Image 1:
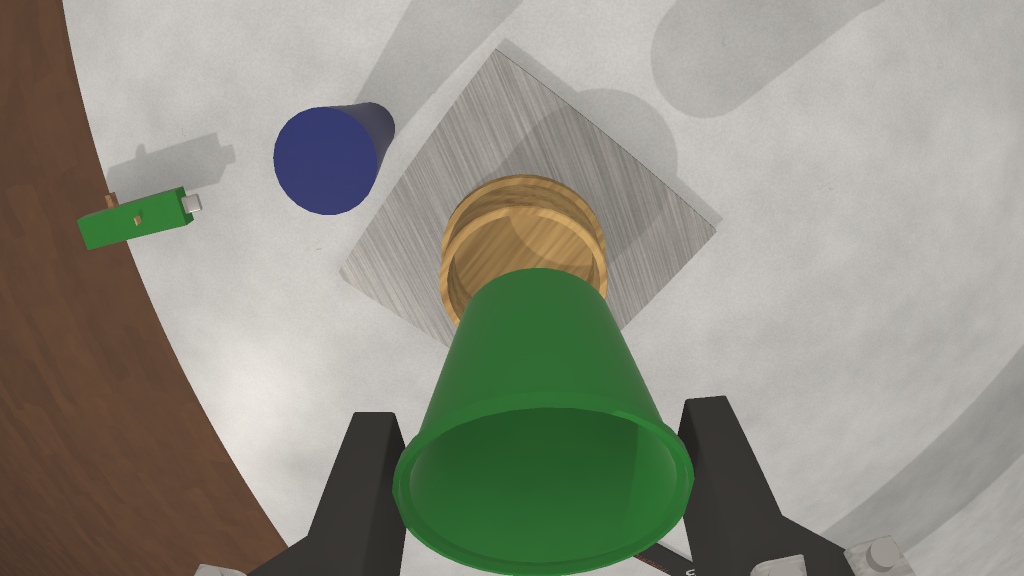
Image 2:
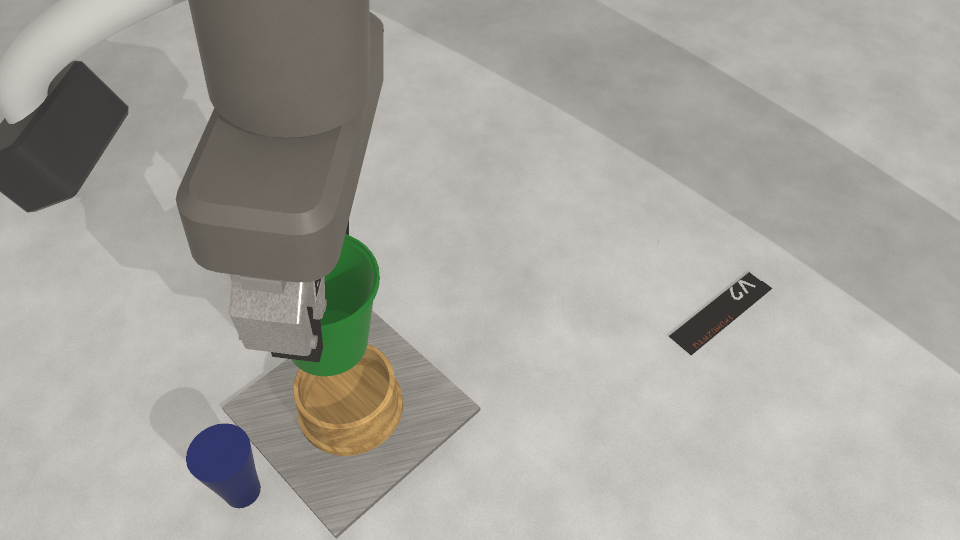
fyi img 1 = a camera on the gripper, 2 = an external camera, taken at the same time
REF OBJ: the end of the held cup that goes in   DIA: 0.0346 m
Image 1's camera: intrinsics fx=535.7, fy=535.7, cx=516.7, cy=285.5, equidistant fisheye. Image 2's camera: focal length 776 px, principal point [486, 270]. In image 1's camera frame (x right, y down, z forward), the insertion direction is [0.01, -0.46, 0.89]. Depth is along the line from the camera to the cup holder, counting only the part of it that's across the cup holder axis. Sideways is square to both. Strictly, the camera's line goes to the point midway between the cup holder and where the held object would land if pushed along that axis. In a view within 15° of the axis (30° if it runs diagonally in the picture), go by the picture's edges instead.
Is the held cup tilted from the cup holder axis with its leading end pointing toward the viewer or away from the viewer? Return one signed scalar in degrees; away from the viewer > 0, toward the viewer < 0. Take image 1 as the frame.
-4
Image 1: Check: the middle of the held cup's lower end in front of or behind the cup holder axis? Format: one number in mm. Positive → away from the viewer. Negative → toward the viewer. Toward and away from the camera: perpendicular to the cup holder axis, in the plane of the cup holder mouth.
-3.3
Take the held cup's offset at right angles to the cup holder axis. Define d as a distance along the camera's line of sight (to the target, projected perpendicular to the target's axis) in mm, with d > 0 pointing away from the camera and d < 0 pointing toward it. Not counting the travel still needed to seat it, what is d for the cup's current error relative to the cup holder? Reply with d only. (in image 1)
-3.3
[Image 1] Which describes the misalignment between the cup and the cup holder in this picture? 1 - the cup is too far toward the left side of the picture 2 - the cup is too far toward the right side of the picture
2
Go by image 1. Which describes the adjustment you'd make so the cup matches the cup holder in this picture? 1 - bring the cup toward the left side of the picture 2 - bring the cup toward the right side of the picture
1
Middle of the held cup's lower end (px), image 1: [536, 334]
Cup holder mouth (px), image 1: [523, 287]
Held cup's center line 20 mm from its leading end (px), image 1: [539, 396]
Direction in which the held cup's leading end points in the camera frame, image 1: [0.00, -0.52, 0.85]
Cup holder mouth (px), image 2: [343, 382]
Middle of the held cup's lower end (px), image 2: [327, 341]
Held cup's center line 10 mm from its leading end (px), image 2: [325, 329]
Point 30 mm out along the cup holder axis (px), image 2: [333, 347]
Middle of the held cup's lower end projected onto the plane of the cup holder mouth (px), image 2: [338, 376]
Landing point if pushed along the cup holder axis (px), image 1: [534, 275]
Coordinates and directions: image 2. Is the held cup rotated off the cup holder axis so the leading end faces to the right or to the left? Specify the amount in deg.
4 deg left
